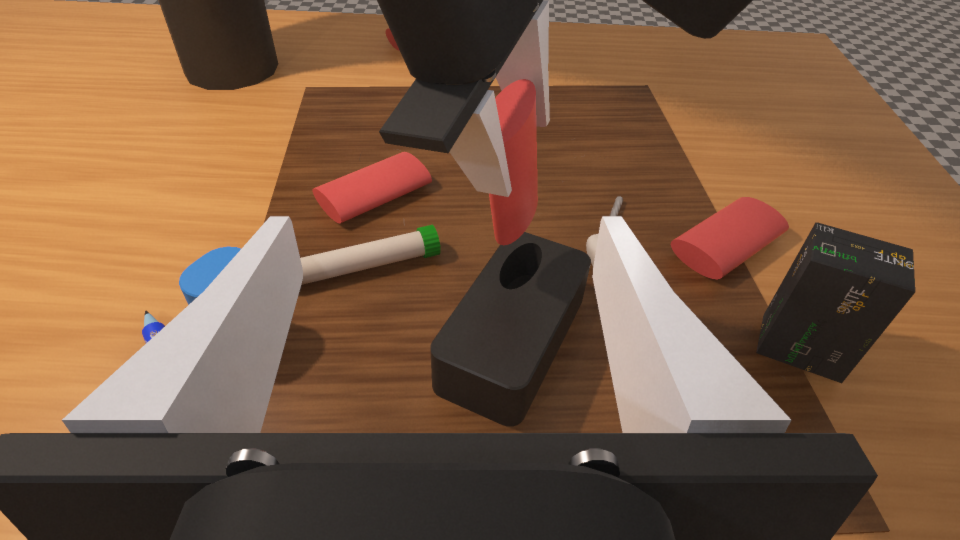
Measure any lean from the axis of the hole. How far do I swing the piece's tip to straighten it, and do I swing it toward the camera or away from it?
16.5°, toward the camera
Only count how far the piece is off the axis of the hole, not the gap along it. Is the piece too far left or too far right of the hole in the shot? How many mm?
Left, 5 mm
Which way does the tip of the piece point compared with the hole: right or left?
Right
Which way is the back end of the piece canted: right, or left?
It's canted left.
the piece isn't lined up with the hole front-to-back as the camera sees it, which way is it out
back, away from the camera
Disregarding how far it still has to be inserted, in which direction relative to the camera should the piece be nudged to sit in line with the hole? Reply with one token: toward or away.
toward
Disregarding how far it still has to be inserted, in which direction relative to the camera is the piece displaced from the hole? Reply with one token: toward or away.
away
